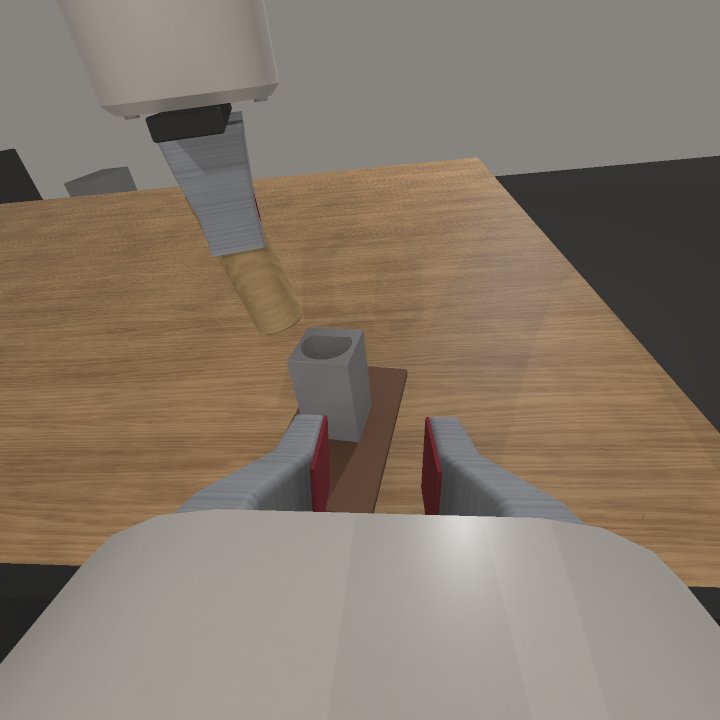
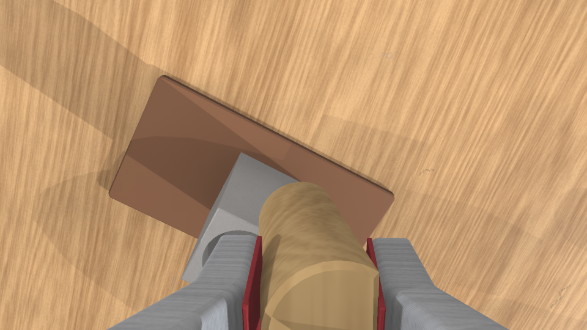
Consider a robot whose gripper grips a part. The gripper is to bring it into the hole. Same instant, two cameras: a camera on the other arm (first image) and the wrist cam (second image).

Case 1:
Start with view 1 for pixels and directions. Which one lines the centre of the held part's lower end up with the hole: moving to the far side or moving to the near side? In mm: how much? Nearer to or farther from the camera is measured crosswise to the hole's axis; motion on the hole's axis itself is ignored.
19.9 mm to the near side
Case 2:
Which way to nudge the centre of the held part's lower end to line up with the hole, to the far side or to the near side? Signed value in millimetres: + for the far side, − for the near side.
-19.9
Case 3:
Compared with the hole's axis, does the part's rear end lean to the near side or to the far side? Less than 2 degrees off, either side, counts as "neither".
far side
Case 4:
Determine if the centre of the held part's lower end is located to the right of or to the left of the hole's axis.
left
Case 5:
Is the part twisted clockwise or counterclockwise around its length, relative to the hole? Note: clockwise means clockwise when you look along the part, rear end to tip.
counterclockwise
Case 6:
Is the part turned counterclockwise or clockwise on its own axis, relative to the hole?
counterclockwise
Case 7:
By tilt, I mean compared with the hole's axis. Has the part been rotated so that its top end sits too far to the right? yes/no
no
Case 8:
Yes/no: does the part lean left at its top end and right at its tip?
yes
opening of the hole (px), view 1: (326, 344)
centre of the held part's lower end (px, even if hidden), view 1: (281, 322)
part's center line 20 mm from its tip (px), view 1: (264, 288)
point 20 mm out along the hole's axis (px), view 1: (319, 309)
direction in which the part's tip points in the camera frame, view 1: [0.33, 0.80, 0.51]
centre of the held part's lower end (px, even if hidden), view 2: (300, 222)
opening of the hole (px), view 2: (240, 264)
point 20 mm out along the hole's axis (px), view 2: (230, 301)
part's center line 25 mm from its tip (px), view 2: (308, 247)
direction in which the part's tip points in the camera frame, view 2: [-0.07, -0.16, 0.98]
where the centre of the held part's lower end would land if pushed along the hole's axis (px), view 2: (300, 212)
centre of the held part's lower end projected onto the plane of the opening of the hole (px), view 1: (284, 332)
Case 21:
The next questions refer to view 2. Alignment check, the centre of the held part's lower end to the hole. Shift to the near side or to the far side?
far side
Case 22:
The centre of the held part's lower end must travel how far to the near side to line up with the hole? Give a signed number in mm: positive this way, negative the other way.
-22.8
